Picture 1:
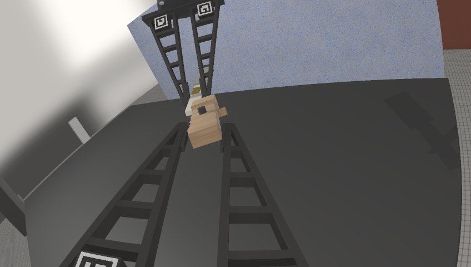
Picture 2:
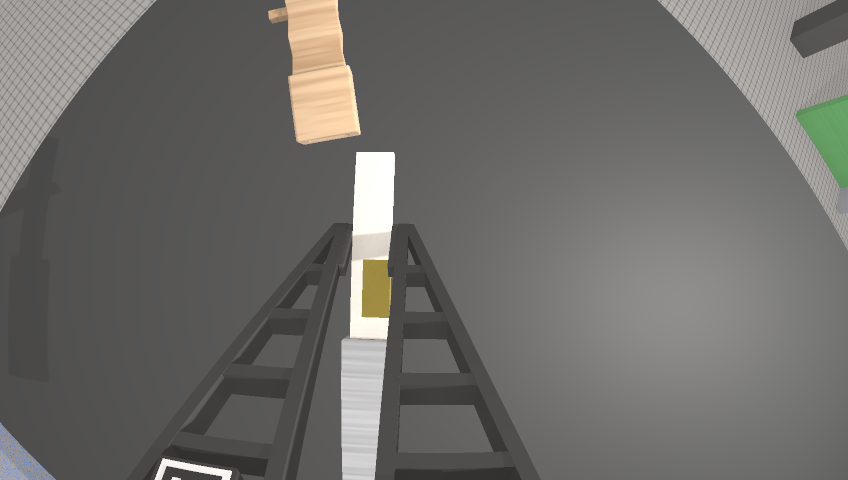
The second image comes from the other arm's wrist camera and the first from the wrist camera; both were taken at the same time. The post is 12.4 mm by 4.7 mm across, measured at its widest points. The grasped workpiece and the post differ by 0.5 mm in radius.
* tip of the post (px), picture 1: (192, 112)
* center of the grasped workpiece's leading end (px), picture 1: (205, 104)
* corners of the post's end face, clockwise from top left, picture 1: (184, 111), (198, 108), (199, 113), (186, 116)
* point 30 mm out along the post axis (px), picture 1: (186, 130)
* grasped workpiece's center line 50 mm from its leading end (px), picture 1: (205, 119)
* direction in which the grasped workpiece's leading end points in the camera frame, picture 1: [-0.11, -0.31, 0.95]
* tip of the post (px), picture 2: (375, 153)
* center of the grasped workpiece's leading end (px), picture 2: (329, 138)
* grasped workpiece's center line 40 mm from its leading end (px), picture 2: (314, 24)
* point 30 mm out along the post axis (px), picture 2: (380, 73)
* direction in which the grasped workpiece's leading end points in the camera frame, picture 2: [0.15, 0.98, 0.13]
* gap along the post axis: 3.5 mm
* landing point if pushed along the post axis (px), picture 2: (328, 148)
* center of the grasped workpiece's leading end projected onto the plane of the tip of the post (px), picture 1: (205, 102)

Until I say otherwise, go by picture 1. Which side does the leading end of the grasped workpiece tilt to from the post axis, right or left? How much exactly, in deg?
left, 2°

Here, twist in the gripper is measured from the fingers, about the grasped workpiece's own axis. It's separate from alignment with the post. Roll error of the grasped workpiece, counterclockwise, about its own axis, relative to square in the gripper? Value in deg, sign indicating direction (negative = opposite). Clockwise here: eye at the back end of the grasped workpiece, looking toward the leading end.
18

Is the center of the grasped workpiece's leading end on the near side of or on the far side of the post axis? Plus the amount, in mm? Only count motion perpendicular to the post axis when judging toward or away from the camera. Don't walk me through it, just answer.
near side, 13.2 mm

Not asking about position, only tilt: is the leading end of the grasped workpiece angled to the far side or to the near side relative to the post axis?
far side

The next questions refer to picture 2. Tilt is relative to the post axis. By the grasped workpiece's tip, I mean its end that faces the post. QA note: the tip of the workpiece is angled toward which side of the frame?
Right

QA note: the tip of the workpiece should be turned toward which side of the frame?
Left
